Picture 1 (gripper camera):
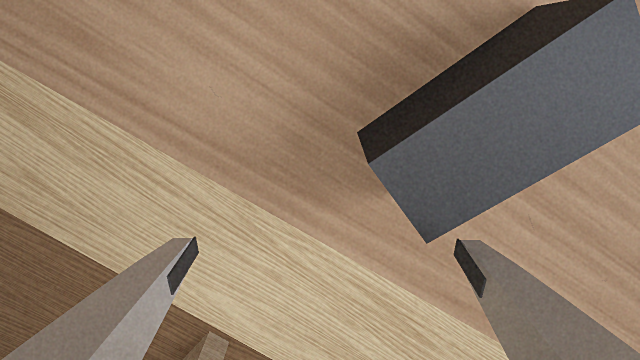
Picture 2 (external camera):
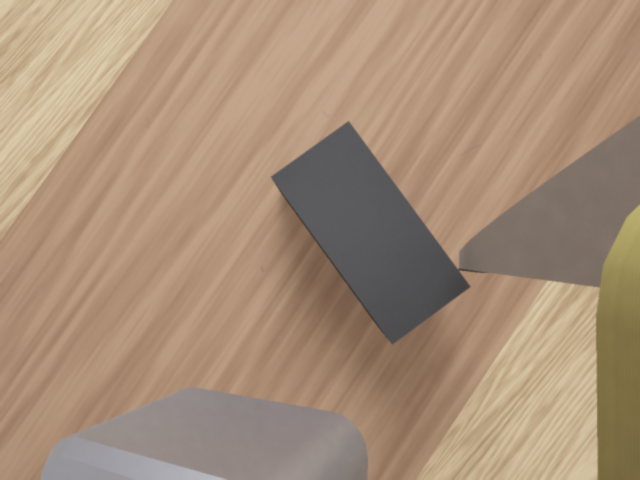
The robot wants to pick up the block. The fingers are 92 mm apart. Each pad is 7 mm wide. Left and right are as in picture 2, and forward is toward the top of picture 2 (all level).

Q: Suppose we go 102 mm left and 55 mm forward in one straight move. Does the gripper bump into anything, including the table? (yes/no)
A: no
